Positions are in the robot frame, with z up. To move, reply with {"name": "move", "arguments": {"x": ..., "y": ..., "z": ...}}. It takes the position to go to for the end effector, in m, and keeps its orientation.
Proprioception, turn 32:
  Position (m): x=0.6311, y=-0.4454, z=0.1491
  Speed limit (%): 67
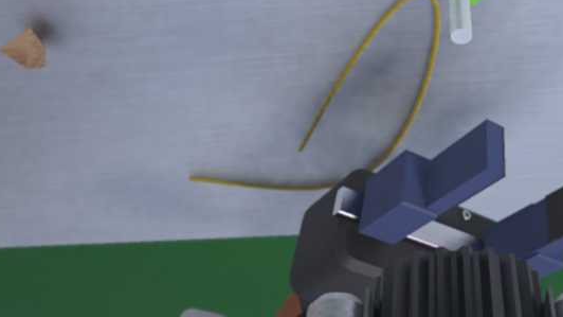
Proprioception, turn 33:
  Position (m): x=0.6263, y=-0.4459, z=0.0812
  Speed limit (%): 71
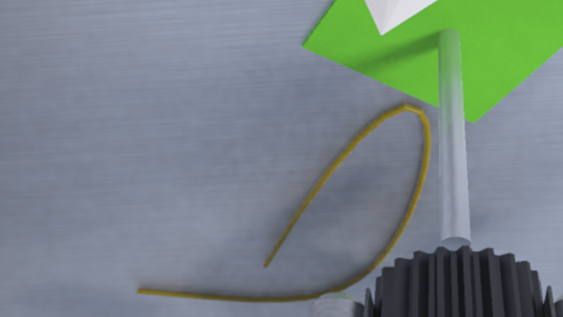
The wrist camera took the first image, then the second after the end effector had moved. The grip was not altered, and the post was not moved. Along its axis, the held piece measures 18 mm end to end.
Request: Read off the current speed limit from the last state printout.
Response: 71%

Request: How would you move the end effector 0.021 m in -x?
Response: {"name": "move", "arguments": {"x": 0.6053, "y": -0.4459, "z": 0.0812}}

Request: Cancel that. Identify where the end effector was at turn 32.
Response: x=0.6311, y=-0.4454, z=0.1491
